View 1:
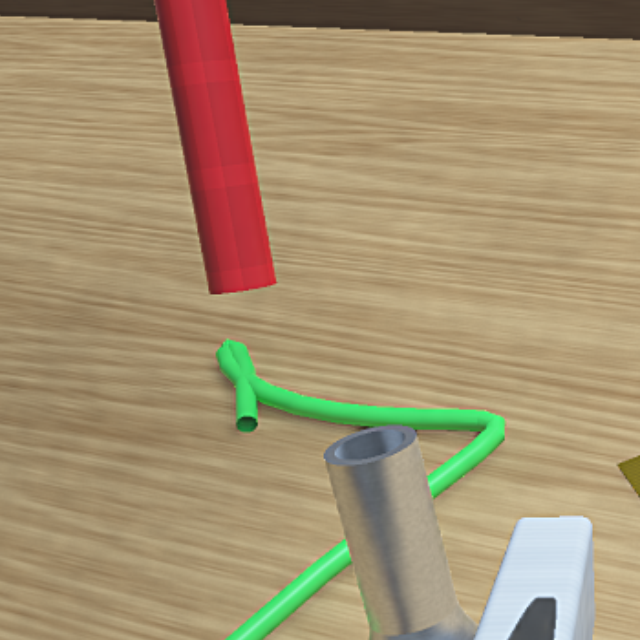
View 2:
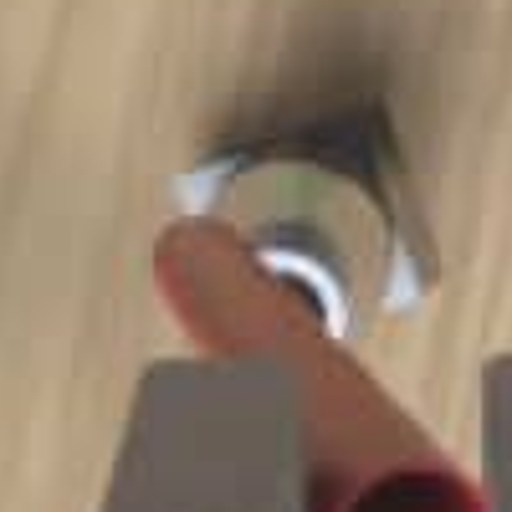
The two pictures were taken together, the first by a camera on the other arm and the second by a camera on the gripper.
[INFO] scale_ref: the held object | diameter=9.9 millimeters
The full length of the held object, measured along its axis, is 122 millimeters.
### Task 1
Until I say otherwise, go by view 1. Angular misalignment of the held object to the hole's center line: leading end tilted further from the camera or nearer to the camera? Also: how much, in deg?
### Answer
Nearer, 8 degrees
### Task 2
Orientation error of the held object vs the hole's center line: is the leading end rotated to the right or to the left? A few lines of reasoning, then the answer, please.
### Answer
Leading end at (243, 288)
30 mm back along its center line: (206, 89)
If it were straight, that would be at (188, 92)
The difference has a component of 17.5 px to the right
At about 7.11 px/mm, that's 17.5 / 7.11 = 2.5 mm
Its rear end leans asin(2.5 / 30) = 5° that way, so its leading end points to the left
So: Left
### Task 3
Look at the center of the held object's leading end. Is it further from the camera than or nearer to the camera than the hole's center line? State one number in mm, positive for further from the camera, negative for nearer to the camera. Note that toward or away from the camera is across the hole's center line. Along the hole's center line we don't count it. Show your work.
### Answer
Leading end at (243, 288), hole at (370, 444)
Gap along the axis ≈ 30.2 mm
Pushed straight in, it lands at (293, 467)
Its miss has a component of 1.7 px nearer to the camera
Scale that way ≈ 2.19 px/mm
Offset = 1.7 / 2.19 = 0.8 mm
So: -0.8
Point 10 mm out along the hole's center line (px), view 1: (355, 388)
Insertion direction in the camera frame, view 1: [0.17, 0.94, 0.31]
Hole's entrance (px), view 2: (277, 318)
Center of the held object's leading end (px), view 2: (198, 263)
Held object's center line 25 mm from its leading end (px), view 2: (226, 298)
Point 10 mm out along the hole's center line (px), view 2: (274, 333)
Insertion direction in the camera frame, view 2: [0.02, -0.02, 1.00]
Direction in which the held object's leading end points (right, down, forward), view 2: [-0.15, -0.02, 0.99]
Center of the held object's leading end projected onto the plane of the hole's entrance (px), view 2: (217, 226)
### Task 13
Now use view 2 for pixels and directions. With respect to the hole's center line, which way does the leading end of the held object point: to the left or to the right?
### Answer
Left
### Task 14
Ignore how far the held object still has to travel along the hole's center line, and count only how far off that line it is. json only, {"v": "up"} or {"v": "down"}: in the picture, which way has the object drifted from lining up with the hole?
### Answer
{"v": "up"}
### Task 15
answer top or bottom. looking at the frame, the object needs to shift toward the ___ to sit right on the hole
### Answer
bottom
